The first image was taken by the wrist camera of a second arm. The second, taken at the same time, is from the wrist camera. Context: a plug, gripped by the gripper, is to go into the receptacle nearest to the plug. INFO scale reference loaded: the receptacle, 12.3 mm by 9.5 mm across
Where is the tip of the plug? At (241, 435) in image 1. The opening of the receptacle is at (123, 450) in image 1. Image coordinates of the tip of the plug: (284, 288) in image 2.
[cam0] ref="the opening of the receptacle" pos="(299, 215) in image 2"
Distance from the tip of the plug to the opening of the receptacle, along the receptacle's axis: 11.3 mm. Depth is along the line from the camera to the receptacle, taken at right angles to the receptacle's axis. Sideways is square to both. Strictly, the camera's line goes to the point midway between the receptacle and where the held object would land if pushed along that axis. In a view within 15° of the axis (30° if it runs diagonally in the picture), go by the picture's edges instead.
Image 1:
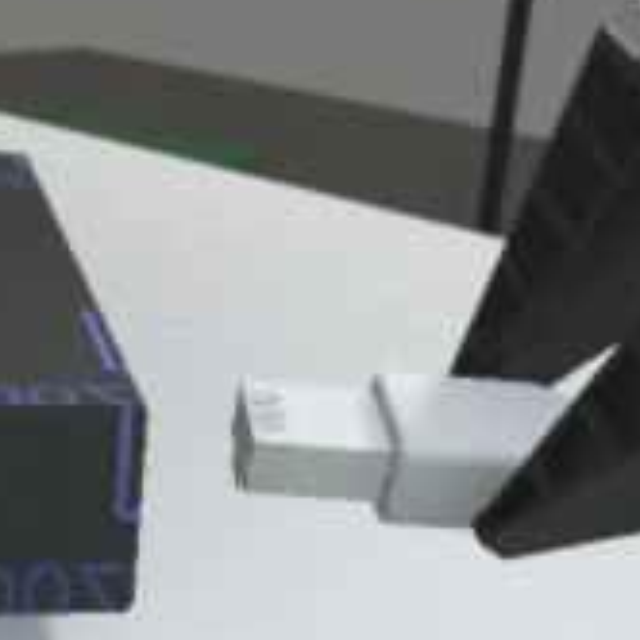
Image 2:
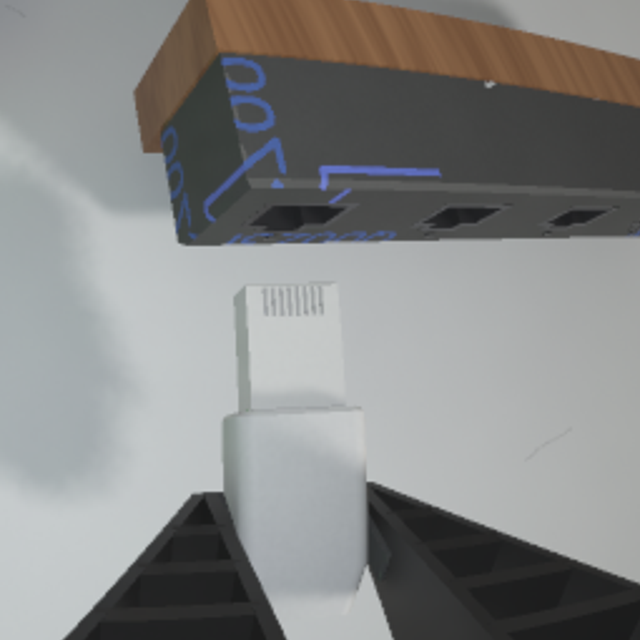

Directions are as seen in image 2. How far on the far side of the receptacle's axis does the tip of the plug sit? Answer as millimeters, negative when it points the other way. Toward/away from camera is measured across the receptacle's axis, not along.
-7.9
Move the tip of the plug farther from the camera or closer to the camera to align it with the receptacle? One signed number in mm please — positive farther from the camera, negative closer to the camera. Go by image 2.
7.9
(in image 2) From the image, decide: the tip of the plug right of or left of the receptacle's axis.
left
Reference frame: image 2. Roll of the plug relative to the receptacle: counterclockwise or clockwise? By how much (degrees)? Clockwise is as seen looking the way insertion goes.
13 degrees counterclockwise
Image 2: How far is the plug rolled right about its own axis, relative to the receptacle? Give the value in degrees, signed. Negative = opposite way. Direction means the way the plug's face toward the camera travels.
-13
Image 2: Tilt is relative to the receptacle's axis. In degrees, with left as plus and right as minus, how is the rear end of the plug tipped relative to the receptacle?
+6°
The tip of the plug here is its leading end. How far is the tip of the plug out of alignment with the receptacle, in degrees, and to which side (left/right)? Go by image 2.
6 degrees, right
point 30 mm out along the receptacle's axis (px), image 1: (381, 449)
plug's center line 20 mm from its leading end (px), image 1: (421, 449)
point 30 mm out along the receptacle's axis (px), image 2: (336, 437)
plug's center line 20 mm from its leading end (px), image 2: (292, 453)
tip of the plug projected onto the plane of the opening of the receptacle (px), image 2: (268, 202)
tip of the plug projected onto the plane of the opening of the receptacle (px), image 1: (137, 435)
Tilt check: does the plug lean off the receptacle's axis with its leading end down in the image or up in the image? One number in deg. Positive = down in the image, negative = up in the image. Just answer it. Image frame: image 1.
-5
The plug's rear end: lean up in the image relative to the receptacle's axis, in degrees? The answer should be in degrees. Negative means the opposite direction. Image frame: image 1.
-5
